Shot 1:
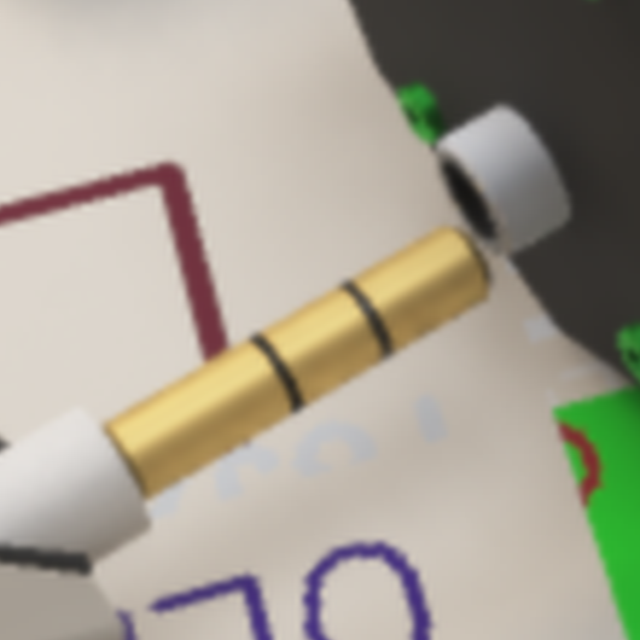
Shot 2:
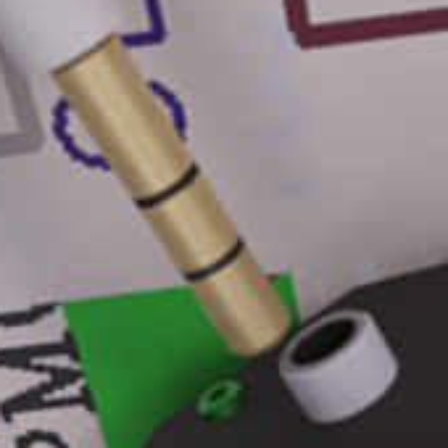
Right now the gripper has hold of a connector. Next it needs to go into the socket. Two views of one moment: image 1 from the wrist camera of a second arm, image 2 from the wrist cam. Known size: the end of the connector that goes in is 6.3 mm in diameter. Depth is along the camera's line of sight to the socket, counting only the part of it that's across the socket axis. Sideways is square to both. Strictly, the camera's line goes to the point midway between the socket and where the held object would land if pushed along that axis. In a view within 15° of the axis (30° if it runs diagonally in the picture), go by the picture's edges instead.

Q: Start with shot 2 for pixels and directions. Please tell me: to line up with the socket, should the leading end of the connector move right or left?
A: right
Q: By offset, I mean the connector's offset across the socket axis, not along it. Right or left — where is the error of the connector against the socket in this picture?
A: Left
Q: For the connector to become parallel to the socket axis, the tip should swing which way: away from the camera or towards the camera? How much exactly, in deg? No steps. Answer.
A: 0 deg
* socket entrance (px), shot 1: x=469, y=200
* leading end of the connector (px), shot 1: x=475, y=256
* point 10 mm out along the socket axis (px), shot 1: x=353, y=267
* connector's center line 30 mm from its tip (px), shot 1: x=113, y=469
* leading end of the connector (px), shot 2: x=265, y=340
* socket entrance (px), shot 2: x=323, y=341
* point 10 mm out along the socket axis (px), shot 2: x=268, y=252
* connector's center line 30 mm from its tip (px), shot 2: x=75, y=41
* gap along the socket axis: 3 mm
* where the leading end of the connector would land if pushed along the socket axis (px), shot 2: x=279, y=362
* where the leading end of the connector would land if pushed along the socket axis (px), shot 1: x=504, y=239
